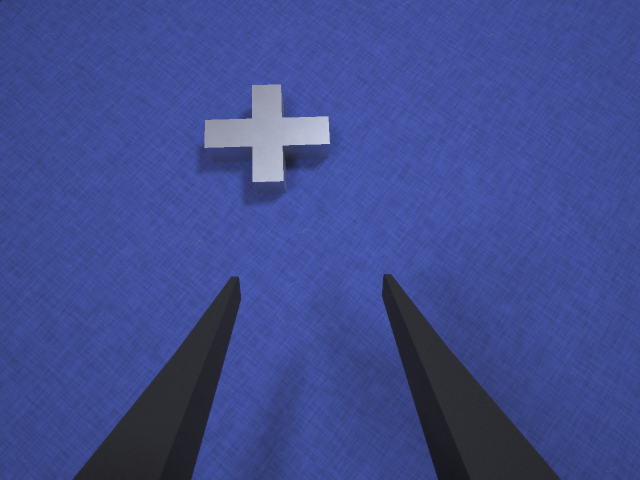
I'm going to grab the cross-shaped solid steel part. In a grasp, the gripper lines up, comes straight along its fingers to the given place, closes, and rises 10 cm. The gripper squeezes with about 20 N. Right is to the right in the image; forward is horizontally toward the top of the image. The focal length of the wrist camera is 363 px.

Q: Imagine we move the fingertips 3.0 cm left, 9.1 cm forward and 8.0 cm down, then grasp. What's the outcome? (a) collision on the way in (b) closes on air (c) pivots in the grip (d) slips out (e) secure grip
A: e

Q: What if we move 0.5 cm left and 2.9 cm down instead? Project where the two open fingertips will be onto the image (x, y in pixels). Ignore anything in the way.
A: [240, 290] and [361, 288]

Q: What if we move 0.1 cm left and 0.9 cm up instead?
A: [234, 285] and [385, 282]

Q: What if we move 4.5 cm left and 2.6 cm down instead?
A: [160, 289] and [283, 287]

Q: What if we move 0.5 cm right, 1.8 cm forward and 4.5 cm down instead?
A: [265, 258] and [374, 256]
